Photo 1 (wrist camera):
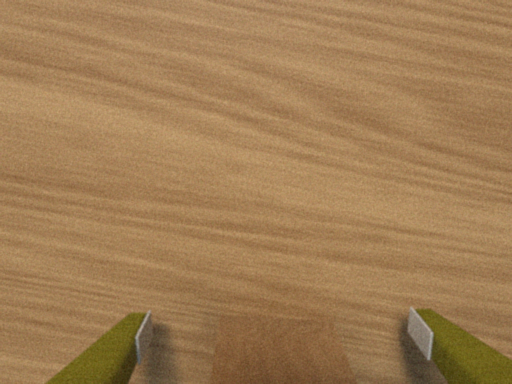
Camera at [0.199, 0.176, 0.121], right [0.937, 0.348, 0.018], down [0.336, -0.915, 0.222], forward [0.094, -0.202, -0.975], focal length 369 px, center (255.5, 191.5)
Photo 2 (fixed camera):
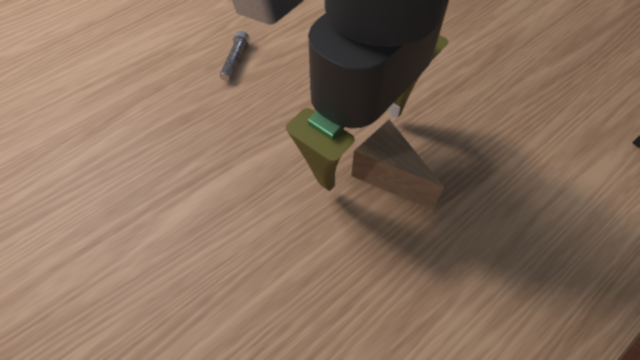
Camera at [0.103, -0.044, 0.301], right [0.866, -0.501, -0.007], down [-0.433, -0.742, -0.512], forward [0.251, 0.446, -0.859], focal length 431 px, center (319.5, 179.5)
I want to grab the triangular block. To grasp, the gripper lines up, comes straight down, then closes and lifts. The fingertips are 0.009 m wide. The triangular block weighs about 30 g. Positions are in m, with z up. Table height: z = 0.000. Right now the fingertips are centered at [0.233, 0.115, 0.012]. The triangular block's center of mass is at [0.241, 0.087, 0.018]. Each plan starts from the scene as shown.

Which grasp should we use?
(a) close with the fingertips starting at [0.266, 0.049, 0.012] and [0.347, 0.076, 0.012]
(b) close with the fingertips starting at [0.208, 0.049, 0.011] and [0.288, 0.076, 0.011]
(b)

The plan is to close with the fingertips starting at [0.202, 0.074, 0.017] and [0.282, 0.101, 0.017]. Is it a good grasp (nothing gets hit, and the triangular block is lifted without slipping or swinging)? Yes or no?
Yes

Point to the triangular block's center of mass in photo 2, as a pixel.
[391, 164]

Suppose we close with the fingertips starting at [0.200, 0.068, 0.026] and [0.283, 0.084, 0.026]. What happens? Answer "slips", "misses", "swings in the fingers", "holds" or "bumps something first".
holds

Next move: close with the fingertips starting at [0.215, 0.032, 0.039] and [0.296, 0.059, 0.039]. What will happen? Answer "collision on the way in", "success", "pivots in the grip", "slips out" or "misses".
misses

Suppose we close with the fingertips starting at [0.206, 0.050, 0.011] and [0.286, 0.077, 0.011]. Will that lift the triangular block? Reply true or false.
true

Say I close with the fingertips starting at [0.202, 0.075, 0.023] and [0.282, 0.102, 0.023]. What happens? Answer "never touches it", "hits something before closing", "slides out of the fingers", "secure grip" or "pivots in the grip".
secure grip

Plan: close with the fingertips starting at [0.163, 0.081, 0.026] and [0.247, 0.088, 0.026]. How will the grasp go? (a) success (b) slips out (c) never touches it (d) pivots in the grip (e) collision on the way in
e

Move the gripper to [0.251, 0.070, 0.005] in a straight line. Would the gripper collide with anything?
No.

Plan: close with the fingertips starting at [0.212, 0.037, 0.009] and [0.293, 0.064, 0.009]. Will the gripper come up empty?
No.

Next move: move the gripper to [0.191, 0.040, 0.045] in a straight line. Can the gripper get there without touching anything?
No.

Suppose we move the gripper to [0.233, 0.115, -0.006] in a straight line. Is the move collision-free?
No.
